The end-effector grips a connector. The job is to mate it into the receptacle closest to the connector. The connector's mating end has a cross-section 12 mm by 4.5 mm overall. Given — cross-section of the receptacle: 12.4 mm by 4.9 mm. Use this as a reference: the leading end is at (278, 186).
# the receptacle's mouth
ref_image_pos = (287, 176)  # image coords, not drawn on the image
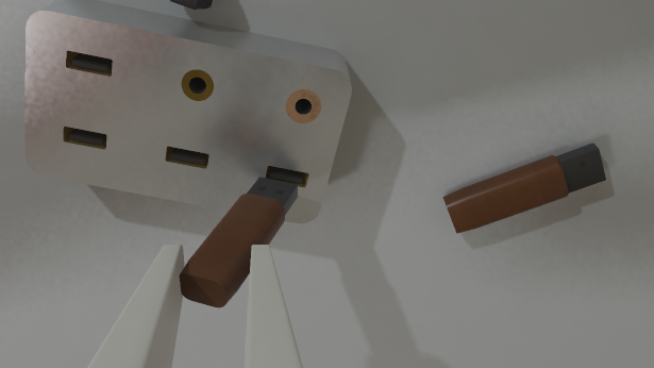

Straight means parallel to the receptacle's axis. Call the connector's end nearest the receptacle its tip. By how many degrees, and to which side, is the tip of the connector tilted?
21° to the right
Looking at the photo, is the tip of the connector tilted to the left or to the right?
To the right.
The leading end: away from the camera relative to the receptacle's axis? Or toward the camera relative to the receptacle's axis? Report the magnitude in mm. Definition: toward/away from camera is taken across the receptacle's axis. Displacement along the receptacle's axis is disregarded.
away, 1.0 mm
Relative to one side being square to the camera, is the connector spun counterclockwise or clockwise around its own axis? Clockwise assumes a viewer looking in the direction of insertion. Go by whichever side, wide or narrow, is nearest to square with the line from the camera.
counterclockwise
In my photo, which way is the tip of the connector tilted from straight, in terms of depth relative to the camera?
Toward the camera
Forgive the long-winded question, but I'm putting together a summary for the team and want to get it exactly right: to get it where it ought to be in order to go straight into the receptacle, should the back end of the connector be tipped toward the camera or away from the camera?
Toward
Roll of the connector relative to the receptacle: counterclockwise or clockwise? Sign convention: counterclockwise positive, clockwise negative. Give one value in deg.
11
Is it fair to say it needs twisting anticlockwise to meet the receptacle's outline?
No
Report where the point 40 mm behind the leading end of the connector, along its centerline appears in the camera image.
(217, 270)
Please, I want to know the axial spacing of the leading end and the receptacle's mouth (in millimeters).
4.7 mm
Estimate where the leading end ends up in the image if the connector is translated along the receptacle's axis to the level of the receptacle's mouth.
(279, 179)
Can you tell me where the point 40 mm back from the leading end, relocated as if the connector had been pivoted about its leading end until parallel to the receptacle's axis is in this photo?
(274, 264)
